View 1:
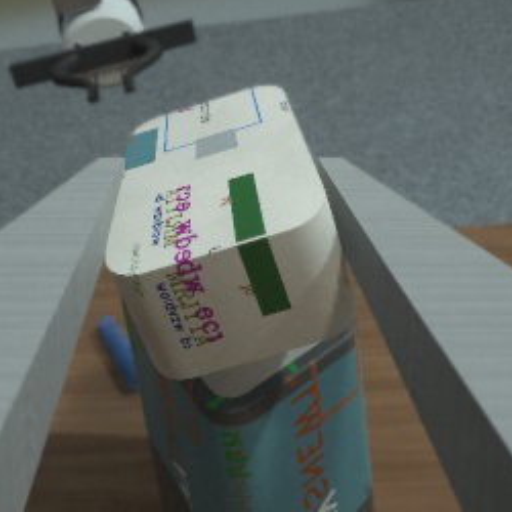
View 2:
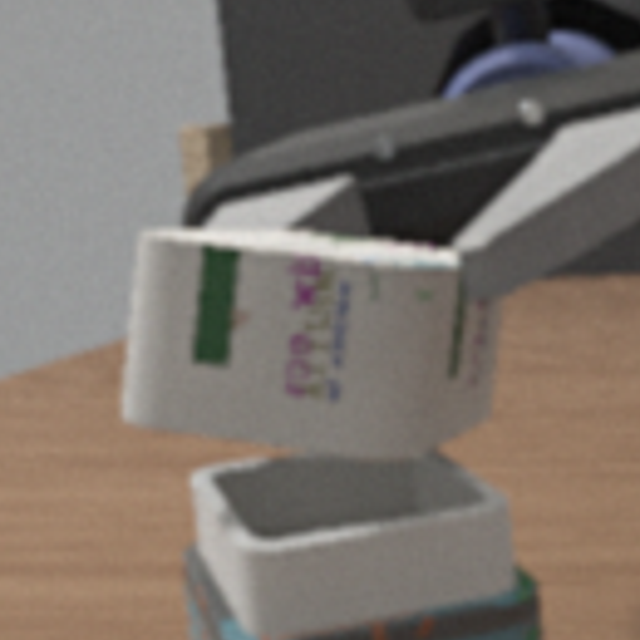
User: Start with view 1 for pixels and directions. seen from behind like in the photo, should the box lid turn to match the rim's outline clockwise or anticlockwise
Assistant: anticlockwise
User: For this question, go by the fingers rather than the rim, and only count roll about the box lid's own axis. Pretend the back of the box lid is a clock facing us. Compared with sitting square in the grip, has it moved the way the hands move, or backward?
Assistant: It has moved backward, 2°.
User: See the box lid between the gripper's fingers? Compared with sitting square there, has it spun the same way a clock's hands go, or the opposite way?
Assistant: It has spun the opposite way to a clock's hands, by 2°.
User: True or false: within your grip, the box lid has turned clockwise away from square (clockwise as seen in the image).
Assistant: False
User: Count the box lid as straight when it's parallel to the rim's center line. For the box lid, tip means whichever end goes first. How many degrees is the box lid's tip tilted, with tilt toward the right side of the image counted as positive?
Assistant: 10°
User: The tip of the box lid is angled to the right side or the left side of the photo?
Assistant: It is angled to the right side.
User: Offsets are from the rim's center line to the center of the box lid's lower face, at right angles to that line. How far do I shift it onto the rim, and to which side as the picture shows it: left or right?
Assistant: 5.6 mm to the left
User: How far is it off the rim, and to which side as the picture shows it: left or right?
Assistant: 5.6 mm to the right
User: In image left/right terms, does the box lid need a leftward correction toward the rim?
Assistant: Yes
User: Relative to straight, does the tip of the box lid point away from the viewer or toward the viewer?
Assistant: away
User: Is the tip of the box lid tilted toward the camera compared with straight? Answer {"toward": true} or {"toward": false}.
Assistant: {"toward": false}
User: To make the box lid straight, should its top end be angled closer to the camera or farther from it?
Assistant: It should be angled farther from the camera.
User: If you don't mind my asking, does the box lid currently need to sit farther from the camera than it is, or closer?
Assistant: farther
